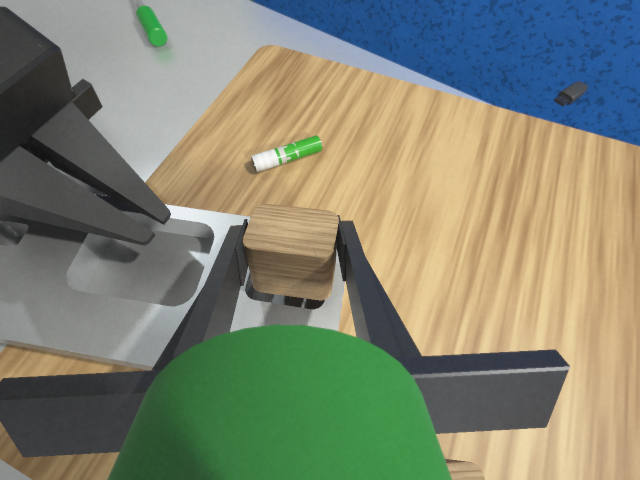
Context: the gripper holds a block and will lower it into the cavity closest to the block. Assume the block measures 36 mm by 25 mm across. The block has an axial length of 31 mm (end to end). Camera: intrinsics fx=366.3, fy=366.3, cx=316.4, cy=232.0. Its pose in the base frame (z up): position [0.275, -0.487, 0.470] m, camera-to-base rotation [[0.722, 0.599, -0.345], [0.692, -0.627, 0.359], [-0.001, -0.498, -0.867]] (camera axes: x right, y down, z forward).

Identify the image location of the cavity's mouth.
(288, 277)

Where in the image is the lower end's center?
(295, 273)

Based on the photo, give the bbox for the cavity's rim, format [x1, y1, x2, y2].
[242, 247, 331, 311]

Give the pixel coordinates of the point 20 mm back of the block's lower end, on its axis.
(293, 246)

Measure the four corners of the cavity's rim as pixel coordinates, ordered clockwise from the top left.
(256, 247), (331, 258), (323, 311), (242, 298)

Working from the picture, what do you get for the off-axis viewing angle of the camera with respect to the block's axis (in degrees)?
35

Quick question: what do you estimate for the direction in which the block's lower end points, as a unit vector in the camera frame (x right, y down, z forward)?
[0.00, 0.66, 0.75]

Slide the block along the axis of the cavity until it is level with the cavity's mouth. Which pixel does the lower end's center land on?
(295, 276)

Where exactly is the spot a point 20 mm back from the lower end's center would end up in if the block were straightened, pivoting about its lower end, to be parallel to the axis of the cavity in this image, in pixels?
(292, 254)

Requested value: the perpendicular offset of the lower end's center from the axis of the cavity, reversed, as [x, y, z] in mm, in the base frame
[-1.9, -2.9, 0.0]

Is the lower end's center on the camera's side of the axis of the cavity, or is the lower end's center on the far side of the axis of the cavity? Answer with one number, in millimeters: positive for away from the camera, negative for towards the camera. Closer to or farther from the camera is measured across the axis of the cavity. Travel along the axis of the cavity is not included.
0

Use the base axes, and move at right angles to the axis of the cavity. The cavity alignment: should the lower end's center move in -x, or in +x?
-x

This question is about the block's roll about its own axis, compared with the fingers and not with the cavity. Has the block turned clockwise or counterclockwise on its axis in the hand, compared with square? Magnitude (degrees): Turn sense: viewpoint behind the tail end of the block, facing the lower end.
12 degrees clockwise

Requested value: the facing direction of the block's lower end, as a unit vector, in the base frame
[0.13, -0.14, -0.98]

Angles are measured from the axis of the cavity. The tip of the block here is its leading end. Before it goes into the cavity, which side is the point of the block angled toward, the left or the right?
It's angled toward the left.

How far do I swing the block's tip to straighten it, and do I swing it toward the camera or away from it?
11°, away from the camera

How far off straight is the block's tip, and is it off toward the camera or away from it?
11°, toward the camera

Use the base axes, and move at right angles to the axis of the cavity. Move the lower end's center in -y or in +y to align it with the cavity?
-y
